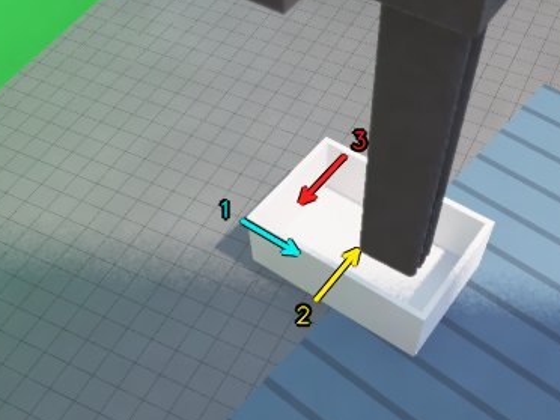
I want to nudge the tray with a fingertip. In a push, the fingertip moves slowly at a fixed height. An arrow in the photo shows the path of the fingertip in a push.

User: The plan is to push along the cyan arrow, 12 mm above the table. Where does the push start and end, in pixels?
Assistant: From (242, 221) to (296, 252)

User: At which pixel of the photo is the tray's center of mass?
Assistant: (367, 247)

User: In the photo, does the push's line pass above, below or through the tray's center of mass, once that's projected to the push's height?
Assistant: Below it

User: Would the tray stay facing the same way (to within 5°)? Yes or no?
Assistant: No
